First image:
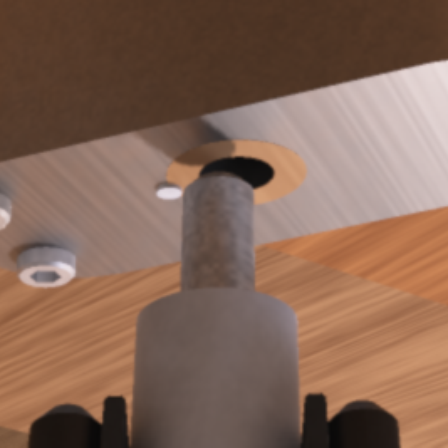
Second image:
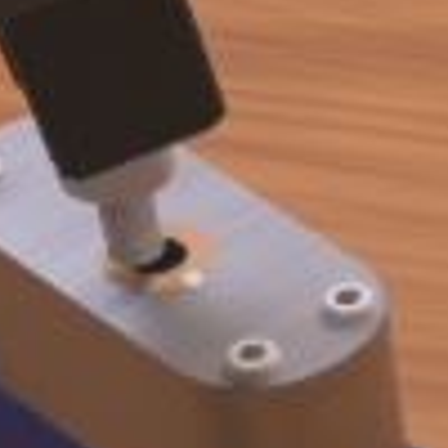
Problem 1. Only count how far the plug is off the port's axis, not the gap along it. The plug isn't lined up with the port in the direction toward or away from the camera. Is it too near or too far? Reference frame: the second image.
Too near

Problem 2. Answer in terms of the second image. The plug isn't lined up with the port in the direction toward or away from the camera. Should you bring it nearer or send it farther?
Farther

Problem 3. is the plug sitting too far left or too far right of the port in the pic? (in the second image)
too far left

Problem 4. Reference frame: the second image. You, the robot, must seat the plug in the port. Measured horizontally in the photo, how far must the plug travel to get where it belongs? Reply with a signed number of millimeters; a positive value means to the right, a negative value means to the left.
+2 mm

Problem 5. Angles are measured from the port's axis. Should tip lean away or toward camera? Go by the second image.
toward
